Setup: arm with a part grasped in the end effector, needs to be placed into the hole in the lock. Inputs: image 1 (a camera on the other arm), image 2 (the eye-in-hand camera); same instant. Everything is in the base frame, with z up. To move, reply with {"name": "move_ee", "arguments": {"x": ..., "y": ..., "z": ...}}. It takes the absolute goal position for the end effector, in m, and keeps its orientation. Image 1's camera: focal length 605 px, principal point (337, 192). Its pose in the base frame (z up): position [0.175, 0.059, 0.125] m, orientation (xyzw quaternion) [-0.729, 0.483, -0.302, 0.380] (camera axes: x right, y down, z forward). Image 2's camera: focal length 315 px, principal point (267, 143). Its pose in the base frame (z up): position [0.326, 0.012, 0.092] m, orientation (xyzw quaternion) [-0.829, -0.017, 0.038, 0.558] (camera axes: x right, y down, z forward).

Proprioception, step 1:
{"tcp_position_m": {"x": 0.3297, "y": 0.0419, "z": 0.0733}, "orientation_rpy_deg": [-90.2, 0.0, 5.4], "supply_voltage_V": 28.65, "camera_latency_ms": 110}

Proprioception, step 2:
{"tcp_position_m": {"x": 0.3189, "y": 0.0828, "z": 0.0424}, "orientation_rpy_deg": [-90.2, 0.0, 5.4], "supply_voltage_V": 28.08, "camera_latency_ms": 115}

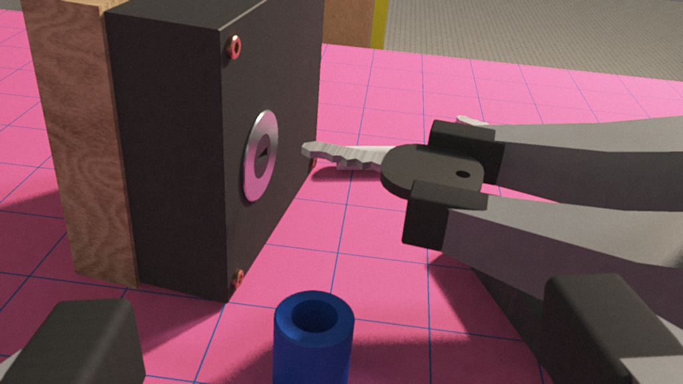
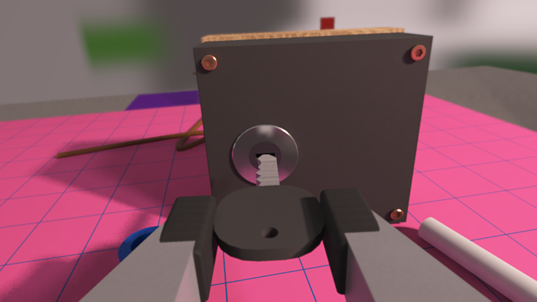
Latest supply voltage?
28.08 V
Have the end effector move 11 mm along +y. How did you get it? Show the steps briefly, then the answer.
Now at {"x": 0.3189, "y": 0.0828, "z": 0.0424}
Move by {"x": 0.0000, "y": 0.0110, "z": 0.0000}
x: 0.3189 + 0.0000 = 0.3189
y: 0.0828 + 0.0110 = 0.0938
z: 0.0424 + 0.0000 = 0.0424
Answer: {"name": "move_ee", "arguments": {"x": 0.3189, "y": 0.0938, "z": 0.0424}}
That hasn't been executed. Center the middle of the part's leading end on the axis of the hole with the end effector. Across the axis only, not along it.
{"name": "move_ee", "arguments": {"x": 0.3187, "y": 0.0828, "z": 0.0374}}
